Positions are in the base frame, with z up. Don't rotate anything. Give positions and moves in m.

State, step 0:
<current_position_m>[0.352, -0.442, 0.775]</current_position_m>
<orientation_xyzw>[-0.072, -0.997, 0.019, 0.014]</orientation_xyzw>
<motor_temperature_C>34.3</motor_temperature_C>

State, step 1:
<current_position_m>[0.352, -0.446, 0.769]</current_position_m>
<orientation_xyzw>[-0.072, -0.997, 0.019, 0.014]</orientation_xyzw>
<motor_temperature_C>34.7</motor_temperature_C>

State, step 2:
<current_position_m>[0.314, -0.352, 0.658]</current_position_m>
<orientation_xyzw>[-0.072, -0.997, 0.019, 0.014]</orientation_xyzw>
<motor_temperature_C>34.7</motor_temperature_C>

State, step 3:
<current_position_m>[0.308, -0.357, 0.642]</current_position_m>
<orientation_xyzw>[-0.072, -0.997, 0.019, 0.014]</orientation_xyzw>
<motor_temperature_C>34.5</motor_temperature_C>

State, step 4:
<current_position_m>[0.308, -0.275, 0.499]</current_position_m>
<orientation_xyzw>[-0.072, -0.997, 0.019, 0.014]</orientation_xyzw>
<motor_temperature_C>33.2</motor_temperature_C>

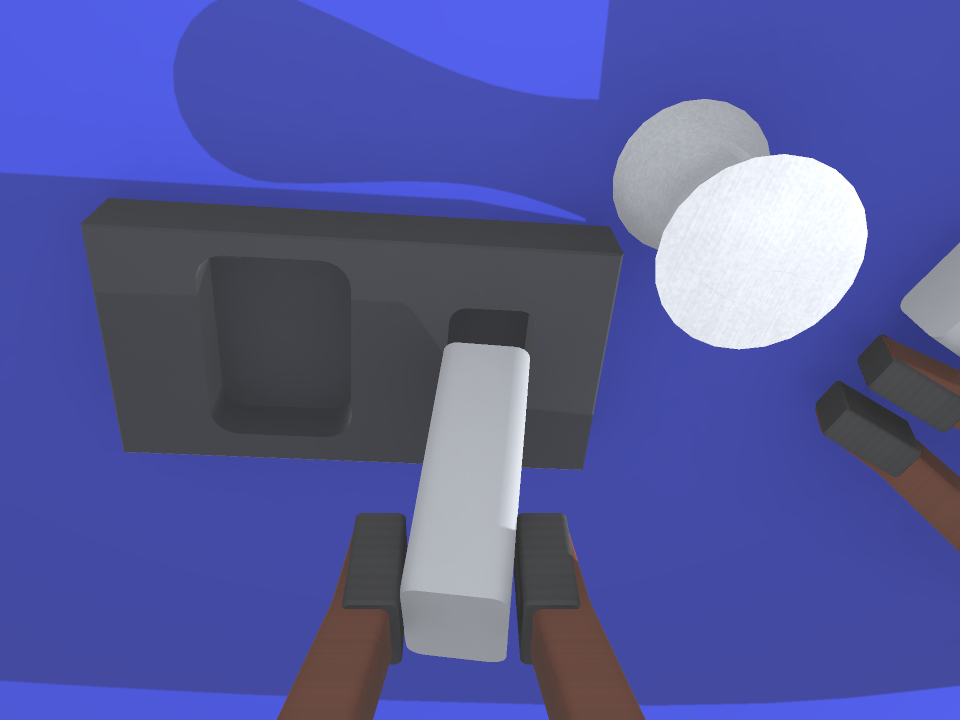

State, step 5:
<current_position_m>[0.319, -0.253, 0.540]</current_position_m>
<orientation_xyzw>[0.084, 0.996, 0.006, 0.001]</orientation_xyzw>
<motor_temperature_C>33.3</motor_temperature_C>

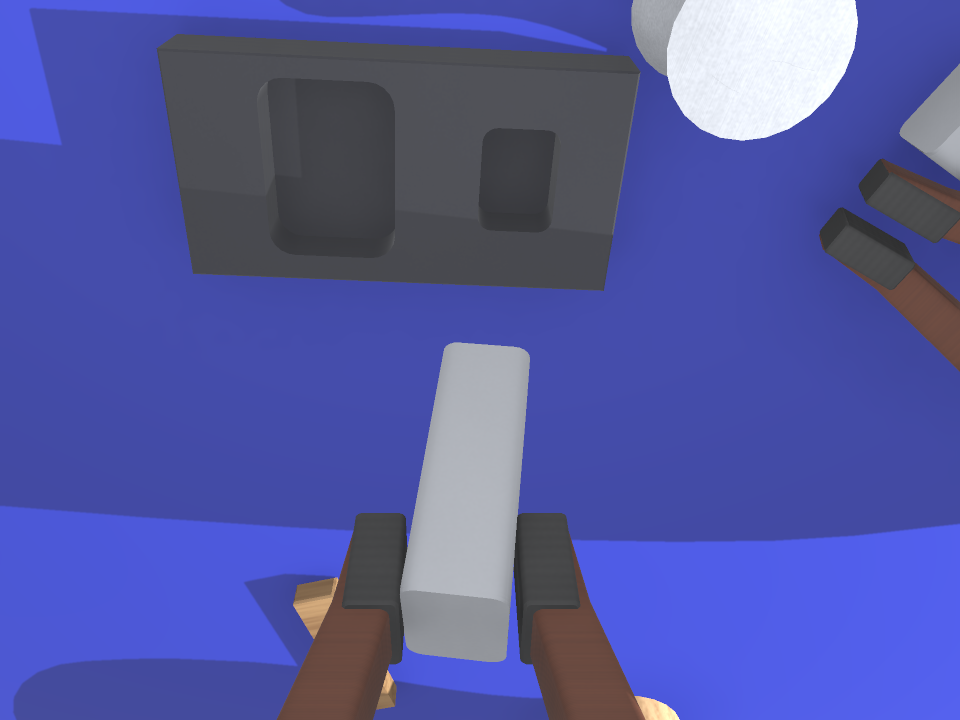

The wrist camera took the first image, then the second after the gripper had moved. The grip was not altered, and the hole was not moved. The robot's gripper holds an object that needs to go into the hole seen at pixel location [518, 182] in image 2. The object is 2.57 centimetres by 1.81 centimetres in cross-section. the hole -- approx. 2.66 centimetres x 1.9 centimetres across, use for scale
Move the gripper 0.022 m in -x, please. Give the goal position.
[0.297, -0.253, 0.540]
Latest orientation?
[0.084, 0.996, 0.006, 0.001]
